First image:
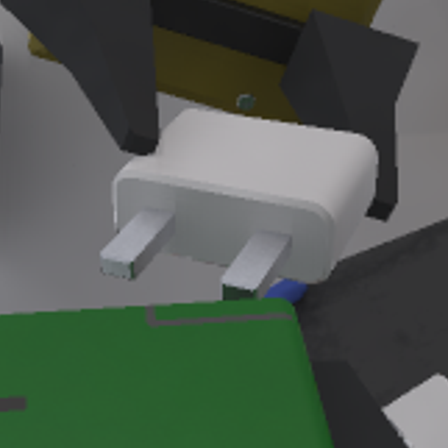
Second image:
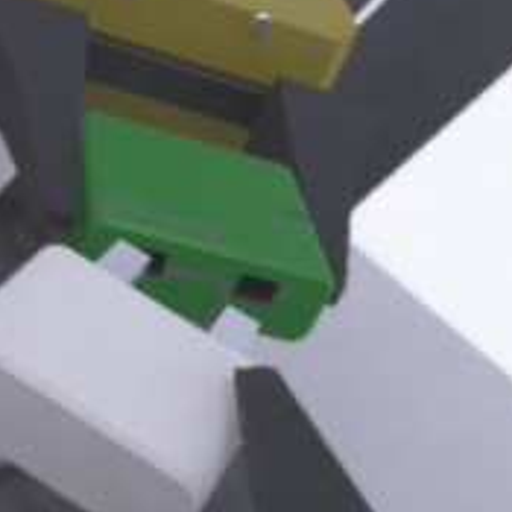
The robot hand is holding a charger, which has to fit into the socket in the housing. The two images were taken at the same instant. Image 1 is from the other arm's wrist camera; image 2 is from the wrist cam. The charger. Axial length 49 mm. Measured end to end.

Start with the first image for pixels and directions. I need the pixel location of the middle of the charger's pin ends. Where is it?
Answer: [175, 281]
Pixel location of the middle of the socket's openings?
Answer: [148, 333]
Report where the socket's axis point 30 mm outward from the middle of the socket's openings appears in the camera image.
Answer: [137, 227]
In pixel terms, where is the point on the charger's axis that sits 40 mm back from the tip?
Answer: [258, 176]
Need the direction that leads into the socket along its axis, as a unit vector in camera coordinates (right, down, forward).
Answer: [0.08, 0.61, -0.79]
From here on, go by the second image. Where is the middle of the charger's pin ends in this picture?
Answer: [186, 288]
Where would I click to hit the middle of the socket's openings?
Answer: [200, 276]
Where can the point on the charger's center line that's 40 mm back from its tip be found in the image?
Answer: [84, 411]
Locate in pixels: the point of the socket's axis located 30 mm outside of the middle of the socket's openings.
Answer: [224, 383]
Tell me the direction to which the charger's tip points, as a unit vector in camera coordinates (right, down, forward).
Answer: [0.43, -0.46, 0.78]
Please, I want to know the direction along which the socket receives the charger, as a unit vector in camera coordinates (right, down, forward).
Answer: [-0.05, -0.60, 0.80]
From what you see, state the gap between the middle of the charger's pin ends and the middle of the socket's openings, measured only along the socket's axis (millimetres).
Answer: 10 mm
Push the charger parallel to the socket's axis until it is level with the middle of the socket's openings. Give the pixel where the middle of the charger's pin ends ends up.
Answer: [180, 257]
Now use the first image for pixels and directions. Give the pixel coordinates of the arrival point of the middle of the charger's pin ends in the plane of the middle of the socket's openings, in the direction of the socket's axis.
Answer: [180, 317]
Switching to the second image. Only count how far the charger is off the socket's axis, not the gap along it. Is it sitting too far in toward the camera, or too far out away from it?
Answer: Too far in toward the camera
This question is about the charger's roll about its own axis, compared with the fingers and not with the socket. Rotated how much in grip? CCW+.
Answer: -23°
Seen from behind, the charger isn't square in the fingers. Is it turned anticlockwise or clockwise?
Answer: clockwise
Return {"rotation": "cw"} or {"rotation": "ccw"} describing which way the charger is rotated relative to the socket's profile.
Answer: {"rotation": "cw"}
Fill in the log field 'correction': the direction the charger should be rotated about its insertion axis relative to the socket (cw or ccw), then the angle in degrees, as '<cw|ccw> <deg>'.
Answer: ccw 2
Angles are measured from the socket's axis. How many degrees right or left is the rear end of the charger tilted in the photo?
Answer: 26° left.
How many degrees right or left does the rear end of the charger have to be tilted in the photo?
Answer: 26° right.
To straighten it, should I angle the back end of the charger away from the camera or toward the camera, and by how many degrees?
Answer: Away from the camera, 13 degrees
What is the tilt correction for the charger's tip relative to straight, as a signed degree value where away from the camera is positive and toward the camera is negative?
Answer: -13°
